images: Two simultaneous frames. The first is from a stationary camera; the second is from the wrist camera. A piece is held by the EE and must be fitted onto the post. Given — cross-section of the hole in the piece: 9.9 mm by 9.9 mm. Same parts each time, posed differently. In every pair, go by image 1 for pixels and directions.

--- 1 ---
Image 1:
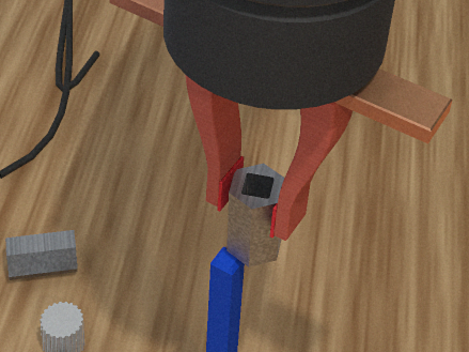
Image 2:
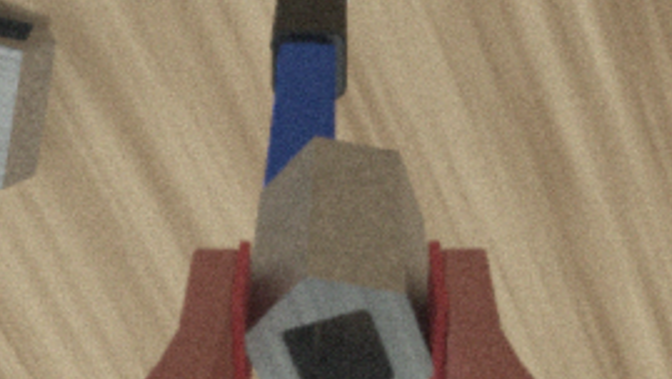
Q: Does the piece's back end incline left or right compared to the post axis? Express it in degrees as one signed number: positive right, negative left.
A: -1.1
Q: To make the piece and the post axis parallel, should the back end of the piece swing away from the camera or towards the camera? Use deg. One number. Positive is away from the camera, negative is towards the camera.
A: 1.1
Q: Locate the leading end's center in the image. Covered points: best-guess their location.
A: [254, 244]
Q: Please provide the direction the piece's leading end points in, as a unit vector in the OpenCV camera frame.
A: [-0.02, 0.77, 0.64]

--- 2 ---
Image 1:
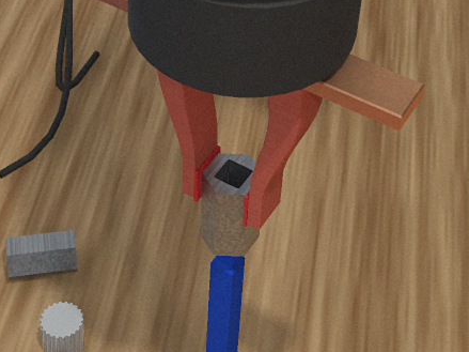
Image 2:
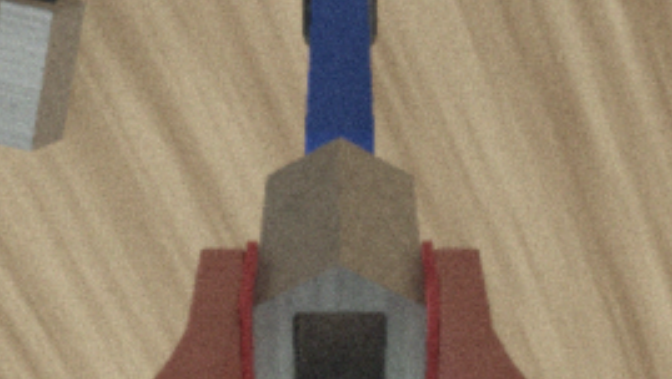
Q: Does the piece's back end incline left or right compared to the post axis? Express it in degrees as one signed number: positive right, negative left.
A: 0.0
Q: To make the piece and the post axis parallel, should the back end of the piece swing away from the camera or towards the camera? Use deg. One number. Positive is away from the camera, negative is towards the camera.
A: 0.0
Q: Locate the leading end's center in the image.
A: [229, 235]
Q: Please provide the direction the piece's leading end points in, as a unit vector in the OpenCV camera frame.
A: [-0.04, 0.78, 0.63]

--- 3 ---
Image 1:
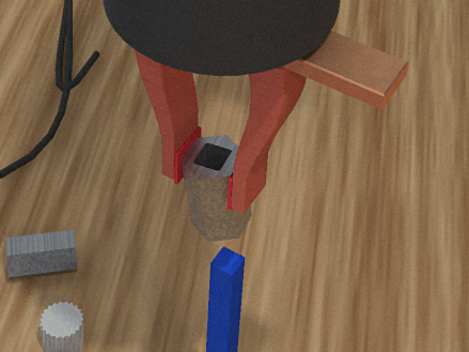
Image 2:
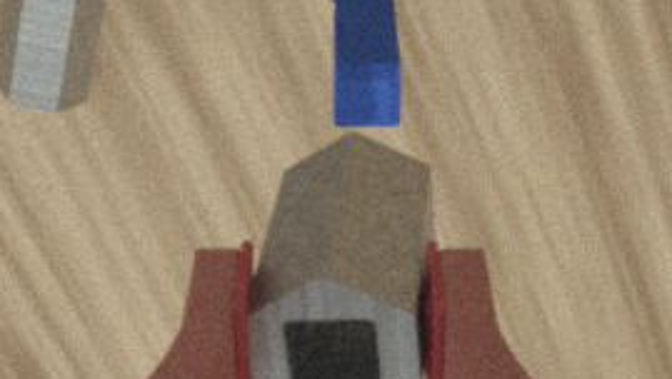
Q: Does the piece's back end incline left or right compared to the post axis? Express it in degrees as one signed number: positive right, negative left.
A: -7.5
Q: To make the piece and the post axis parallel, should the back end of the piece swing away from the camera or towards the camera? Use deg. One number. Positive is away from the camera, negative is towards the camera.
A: 1.2
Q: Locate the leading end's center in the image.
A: [221, 219]
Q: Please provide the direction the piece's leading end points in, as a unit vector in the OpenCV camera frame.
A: [0.09, 0.77, 0.64]

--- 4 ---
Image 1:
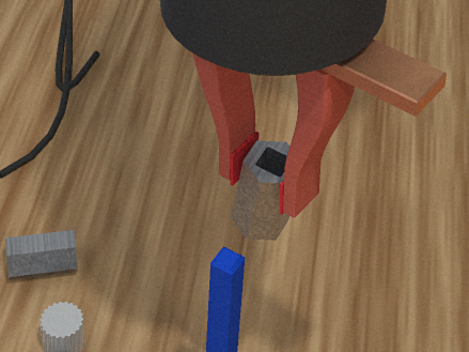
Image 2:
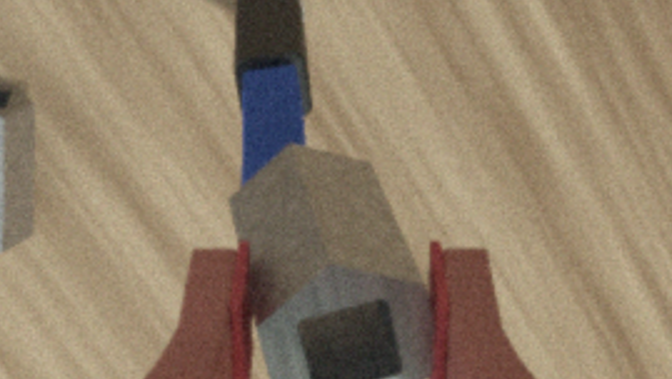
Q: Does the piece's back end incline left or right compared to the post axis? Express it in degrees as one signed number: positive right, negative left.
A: 5.4
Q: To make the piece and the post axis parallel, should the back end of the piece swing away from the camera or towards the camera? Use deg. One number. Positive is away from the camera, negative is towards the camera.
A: 2.7
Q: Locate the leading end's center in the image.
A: [259, 219]
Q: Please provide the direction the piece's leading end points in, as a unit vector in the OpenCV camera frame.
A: [-0.13, 0.74, 0.66]

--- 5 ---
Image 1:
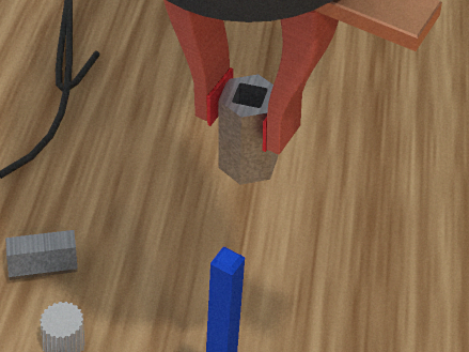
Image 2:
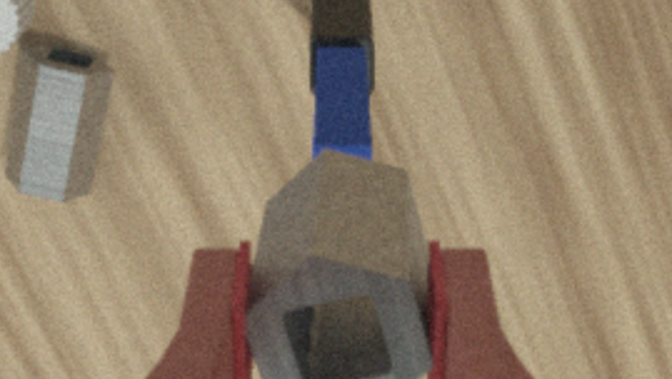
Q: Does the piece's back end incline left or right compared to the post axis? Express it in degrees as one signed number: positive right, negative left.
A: -2.2
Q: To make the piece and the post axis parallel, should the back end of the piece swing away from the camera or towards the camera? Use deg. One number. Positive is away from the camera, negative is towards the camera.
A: -0.1
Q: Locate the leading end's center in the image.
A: [248, 163]
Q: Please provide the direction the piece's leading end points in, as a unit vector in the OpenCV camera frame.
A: [-0.01, 0.78, 0.62]

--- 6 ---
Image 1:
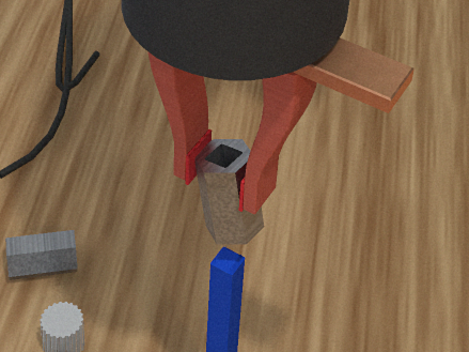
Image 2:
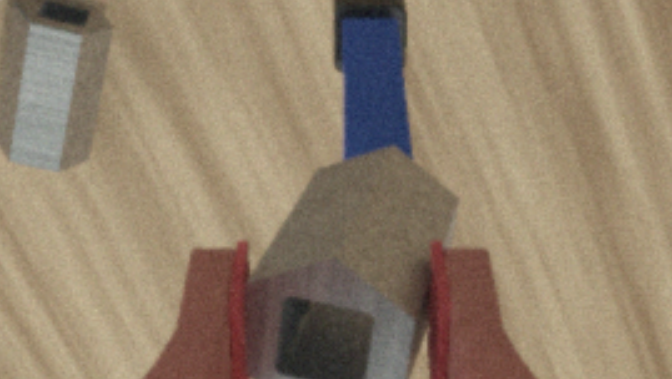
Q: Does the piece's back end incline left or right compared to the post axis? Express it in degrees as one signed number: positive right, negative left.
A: -10.1
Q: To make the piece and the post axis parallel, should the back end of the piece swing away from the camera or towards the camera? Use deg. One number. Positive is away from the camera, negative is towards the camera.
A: -8.3
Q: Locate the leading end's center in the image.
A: [235, 227]
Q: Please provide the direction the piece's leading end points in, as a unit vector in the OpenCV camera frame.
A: [0.12, 0.86, 0.50]
